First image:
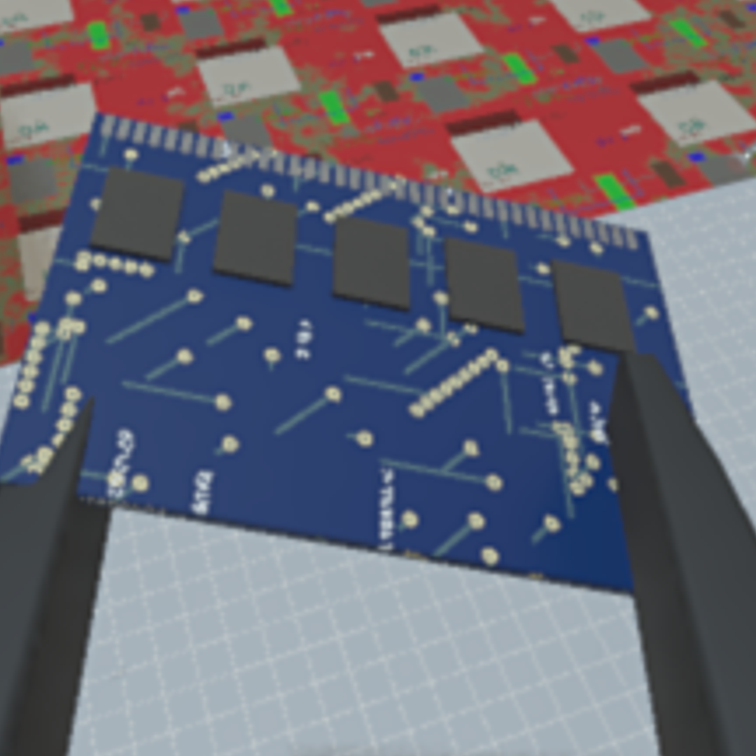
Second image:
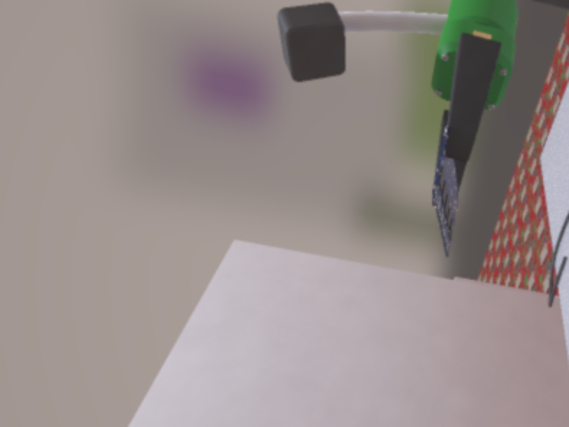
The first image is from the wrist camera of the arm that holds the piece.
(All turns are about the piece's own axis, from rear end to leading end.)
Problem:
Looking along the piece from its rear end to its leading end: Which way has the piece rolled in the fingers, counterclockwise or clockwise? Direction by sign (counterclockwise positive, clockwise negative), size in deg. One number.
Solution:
-16
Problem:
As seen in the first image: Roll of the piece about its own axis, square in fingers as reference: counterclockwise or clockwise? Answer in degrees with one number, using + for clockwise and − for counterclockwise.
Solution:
+16
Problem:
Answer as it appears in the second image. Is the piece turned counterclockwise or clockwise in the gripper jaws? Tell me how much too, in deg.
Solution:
16° counterclockwise
